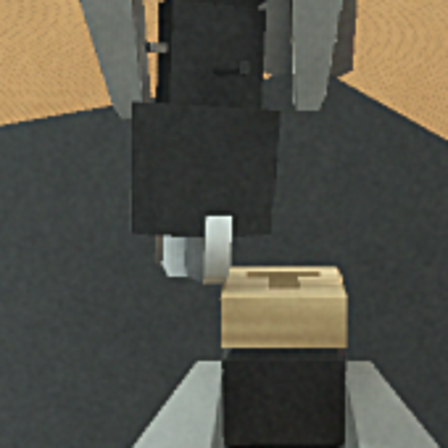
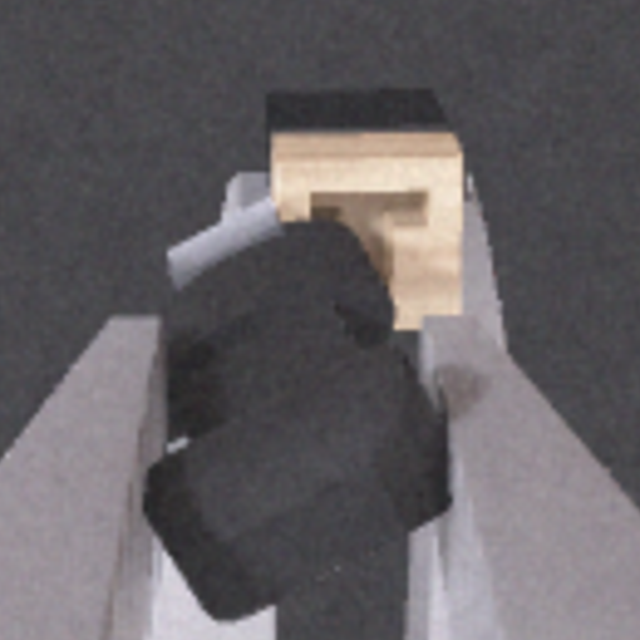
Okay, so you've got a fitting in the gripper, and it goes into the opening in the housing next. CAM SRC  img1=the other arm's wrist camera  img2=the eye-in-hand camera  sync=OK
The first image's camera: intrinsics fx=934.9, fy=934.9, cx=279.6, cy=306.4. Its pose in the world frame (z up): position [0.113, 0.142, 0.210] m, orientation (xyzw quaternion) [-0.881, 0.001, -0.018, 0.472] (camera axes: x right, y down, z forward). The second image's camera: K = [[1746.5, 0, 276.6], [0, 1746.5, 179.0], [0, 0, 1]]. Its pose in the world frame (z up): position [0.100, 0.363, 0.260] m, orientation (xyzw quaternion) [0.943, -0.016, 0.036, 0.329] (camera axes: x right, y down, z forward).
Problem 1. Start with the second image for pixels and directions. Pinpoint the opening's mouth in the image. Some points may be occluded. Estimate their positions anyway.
x=369, y=247

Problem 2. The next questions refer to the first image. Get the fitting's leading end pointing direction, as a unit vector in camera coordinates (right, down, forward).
[-0.06, 0.98, 0.20]

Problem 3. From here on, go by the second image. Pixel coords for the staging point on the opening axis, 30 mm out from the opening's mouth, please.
x=407, y=392

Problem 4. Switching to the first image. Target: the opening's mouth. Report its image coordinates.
x=283, y=279

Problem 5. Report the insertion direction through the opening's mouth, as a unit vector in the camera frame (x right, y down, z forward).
[0.00, 0.97, 0.26]

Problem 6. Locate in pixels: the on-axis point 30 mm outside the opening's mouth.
x=283, y=66

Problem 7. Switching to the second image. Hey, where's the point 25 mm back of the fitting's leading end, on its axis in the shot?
x=272, y=368

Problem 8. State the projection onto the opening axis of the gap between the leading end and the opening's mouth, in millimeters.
1

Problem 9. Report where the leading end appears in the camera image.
x=244, y=265

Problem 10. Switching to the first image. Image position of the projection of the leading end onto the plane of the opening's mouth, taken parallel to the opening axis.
x=201, y=282

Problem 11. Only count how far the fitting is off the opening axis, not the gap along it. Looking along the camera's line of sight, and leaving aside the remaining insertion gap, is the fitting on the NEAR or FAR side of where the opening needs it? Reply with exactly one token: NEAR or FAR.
NEAR

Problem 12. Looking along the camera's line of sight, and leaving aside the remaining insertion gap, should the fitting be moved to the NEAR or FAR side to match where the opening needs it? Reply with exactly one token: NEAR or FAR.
FAR

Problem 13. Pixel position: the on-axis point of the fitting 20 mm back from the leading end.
x=207, y=136

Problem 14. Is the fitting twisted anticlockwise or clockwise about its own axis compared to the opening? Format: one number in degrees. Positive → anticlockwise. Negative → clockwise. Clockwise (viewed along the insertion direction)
27

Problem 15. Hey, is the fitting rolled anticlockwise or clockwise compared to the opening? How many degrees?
27° anticlockwise

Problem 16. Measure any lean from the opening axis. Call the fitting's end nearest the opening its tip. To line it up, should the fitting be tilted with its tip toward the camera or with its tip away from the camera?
Tilt it 3° with its tip away from the camera.

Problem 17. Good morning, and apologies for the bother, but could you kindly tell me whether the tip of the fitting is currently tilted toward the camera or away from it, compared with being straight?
Toward

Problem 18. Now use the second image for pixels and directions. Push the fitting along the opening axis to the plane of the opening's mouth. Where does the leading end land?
x=243, y=263

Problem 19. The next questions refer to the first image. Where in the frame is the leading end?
x=201, y=278
